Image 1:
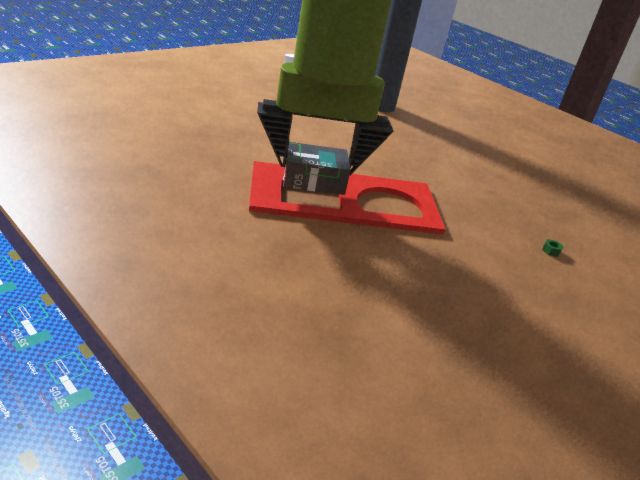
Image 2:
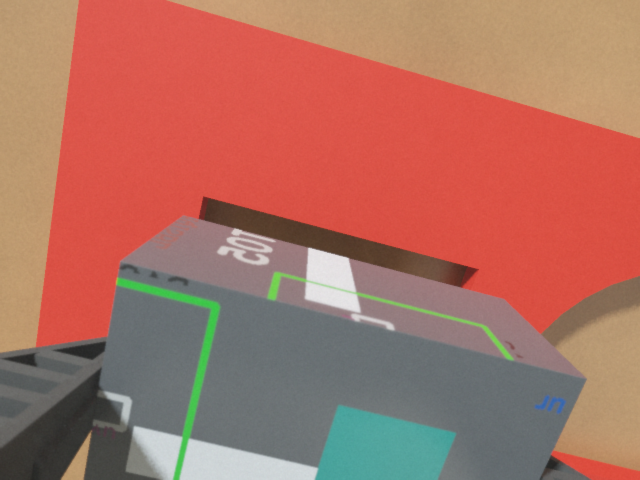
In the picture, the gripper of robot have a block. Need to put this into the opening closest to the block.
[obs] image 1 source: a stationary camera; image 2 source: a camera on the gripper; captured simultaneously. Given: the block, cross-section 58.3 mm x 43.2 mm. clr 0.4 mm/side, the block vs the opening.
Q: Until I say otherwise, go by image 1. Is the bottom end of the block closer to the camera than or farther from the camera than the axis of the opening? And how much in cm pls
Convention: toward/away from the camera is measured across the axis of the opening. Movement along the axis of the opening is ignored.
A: closer, 0.03 cm
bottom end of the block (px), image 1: (313,180)
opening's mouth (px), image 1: (311,194)
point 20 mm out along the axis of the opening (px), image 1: (314,176)
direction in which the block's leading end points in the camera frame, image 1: [-0.16, 0.82, 0.54]
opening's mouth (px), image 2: (315,327)
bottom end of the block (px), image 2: (315,364)
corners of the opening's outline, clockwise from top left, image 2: (203,196), (478,269), (413,441), (164,382)
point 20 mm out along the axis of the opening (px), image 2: (315,376)
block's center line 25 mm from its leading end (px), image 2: (314,458)
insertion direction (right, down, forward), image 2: [0.00, -0.26, 0.96]
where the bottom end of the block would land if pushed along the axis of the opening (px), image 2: (315,329)
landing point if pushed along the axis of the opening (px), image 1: (311,194)
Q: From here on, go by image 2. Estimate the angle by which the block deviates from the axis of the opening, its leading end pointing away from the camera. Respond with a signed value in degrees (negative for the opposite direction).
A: 0
